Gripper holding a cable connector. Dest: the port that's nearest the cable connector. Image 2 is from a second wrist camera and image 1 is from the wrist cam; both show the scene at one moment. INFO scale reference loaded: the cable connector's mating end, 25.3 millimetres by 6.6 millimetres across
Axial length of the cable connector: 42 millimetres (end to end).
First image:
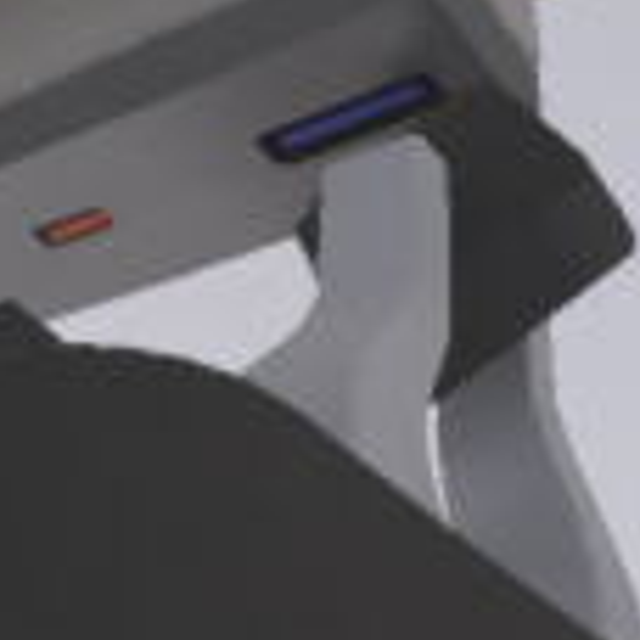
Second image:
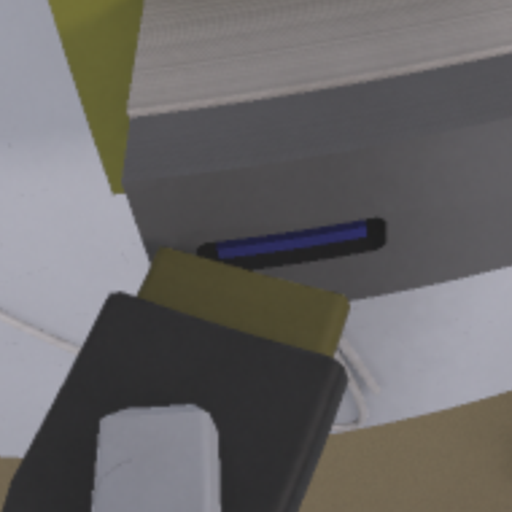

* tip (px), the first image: (401, 163)
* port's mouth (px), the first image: (350, 121)
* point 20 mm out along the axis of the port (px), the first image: (347, 245)
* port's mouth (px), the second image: (293, 248)
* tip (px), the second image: (252, 278)
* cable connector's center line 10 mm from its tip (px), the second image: (222, 350)
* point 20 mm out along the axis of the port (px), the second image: (308, 373)
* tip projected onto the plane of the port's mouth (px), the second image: (249, 238)
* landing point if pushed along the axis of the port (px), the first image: (400, 122)
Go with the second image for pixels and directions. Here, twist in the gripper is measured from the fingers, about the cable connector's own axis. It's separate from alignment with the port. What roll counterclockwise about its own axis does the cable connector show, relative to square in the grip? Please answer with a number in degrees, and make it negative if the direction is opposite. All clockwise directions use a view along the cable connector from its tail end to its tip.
-4
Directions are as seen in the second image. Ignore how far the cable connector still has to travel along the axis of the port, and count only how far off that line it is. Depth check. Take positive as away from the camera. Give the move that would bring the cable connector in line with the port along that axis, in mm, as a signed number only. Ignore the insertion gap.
+3
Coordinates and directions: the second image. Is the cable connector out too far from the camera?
No
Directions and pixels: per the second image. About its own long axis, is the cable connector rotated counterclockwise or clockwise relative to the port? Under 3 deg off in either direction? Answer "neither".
neither
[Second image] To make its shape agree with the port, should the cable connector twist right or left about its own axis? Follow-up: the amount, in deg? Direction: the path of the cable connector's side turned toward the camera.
1 deg right
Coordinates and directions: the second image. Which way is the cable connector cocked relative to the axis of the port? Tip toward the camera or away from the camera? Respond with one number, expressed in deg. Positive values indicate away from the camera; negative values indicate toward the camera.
-20
